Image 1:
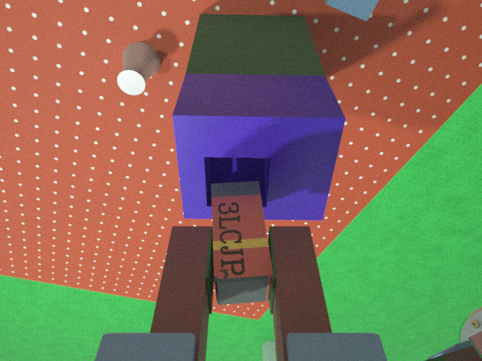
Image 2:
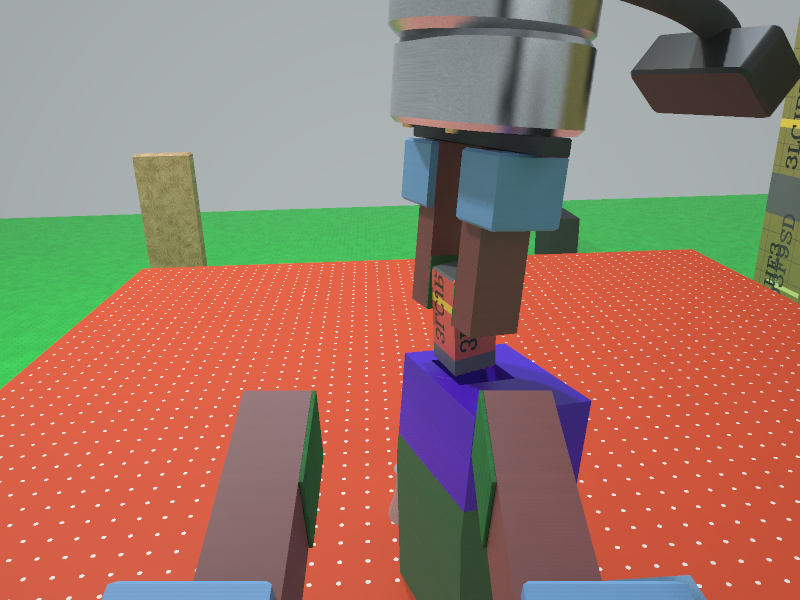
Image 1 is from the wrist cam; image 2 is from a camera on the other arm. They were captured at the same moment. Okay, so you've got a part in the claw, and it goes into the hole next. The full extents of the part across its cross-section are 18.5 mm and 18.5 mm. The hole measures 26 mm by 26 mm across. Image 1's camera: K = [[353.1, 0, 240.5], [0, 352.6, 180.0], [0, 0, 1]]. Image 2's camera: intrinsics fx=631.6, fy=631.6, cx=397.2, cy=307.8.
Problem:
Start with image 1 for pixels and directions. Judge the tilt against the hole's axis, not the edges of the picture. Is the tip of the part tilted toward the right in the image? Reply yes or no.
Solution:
no
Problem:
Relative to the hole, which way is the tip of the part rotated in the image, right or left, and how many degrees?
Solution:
Left, 5 degrees
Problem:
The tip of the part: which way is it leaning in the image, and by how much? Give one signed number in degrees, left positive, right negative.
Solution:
5°
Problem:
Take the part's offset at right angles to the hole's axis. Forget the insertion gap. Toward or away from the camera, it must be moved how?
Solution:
Toward the camera
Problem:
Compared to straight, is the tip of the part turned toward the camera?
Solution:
Yes
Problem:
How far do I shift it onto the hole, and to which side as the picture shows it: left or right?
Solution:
0.8 mm to the right
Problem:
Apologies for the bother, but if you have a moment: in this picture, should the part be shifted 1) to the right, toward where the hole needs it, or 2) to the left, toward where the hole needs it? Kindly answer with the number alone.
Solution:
1
